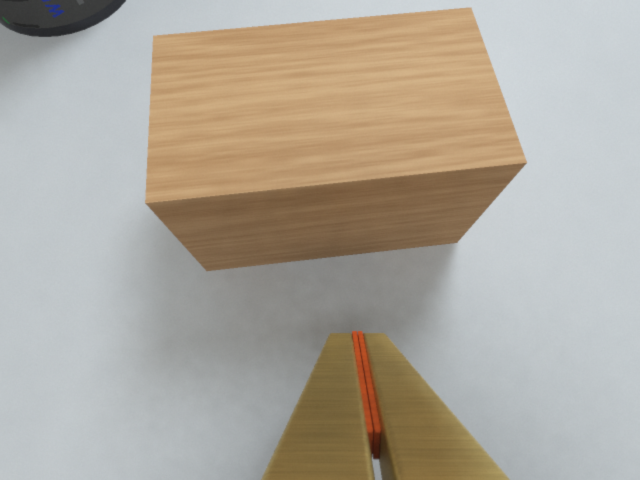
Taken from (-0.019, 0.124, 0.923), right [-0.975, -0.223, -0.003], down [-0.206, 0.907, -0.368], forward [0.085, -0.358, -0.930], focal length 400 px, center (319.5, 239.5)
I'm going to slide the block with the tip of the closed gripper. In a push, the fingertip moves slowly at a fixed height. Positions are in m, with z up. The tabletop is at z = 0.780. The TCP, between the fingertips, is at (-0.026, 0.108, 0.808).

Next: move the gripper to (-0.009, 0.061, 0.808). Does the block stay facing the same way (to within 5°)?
Yes.

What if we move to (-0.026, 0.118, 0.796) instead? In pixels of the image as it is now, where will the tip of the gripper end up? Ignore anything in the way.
(346, 381)

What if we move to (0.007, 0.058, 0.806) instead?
(289, 173)

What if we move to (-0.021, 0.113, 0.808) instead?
(335, 355)

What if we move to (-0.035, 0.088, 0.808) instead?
(398, 282)

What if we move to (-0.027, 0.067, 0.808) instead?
(384, 216)

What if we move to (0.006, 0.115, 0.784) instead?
(253, 352)

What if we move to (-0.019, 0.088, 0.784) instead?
(342, 290)

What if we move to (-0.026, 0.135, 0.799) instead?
(335, 445)
